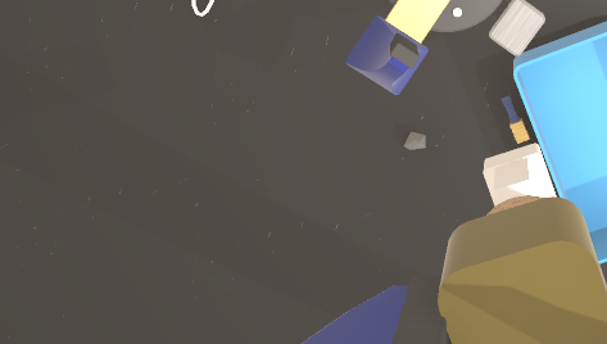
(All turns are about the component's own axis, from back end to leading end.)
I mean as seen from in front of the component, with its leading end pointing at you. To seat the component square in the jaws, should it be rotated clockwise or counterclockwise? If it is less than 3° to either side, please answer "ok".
Counterclockwise
